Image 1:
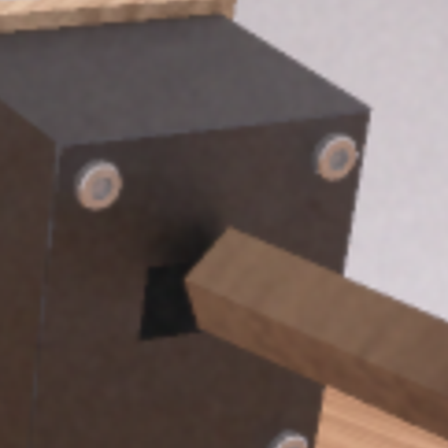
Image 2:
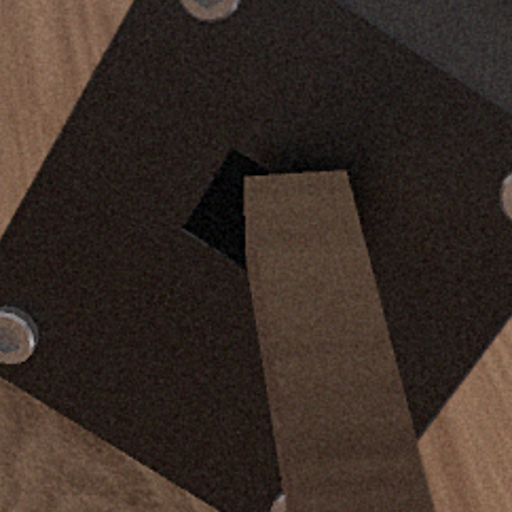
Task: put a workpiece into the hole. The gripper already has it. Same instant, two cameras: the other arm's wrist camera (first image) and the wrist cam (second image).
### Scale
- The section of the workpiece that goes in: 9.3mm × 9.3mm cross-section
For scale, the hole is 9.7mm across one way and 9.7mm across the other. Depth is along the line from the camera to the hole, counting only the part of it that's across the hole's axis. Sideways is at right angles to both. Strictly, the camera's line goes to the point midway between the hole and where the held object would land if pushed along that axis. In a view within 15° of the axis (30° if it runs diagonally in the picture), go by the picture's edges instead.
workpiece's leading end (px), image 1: x=214, y=277
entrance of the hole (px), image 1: x=177, y=300
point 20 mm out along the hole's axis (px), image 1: x=263, y=369
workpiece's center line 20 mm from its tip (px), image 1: x=345, y=336
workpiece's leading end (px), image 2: x=295, y=216
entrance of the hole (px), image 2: x=250, y=217
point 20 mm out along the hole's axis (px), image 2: x=199, y=304
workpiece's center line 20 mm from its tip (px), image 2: x=322, y=347
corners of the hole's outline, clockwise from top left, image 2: x=231, y=149, x=320, y=205, x=269, y=283, x=182, y=228
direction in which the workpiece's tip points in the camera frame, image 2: [-0.13, -0.60, 0.79]
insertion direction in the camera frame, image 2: [0.18, -0.42, 0.89]
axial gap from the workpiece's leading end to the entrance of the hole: 2 mm
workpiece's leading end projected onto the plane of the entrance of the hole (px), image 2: x=300, y=206
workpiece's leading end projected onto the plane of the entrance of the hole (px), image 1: x=203, y=270
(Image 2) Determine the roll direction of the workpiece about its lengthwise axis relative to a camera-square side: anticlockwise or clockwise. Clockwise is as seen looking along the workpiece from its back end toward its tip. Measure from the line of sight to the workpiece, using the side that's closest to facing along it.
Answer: clockwise
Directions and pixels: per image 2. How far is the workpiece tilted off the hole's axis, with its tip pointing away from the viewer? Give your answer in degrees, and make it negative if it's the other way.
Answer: -2.3
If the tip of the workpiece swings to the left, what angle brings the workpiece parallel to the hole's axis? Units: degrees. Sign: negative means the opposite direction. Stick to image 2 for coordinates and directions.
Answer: -20.8
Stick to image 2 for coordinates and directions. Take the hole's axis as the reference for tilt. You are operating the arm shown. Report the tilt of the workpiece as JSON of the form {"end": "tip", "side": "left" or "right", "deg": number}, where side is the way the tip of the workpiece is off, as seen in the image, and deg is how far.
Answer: {"end": "tip", "side": "left", "deg": 20.8}
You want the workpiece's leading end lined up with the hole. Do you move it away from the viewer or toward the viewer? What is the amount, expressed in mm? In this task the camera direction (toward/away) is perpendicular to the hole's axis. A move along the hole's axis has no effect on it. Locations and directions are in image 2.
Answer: 3 mm away
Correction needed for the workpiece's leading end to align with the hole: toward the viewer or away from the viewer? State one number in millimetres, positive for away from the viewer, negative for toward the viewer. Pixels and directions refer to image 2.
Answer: 3
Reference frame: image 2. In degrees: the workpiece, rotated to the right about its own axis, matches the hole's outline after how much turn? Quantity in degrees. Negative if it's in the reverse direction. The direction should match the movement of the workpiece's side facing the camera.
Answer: 30.4
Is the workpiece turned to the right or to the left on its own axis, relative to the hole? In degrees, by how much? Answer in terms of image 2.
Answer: 30.4 degrees left
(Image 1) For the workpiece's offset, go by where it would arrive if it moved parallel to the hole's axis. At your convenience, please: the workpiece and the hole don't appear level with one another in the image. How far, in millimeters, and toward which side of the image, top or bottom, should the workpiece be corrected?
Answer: Toward the bottom, 5 mm
